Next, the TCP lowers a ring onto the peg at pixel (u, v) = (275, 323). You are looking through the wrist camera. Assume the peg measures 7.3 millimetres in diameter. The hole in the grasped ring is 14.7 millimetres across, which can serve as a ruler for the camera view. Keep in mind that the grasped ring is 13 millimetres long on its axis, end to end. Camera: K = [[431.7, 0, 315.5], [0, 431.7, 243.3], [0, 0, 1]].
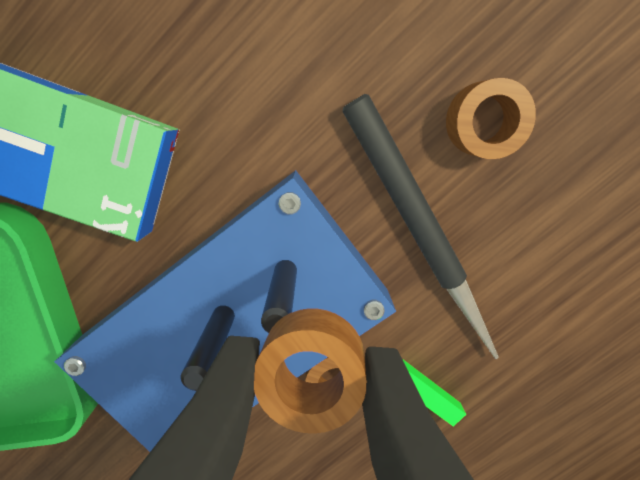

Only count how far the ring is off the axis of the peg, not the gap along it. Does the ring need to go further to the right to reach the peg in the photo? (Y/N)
N
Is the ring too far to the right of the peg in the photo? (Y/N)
Y
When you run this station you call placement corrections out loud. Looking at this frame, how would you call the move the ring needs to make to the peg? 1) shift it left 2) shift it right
1
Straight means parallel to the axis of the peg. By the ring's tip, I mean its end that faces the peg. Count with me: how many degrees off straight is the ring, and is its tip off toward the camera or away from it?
3.5 degrees, away from the camera.
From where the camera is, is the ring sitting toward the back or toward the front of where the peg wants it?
back
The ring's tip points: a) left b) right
b
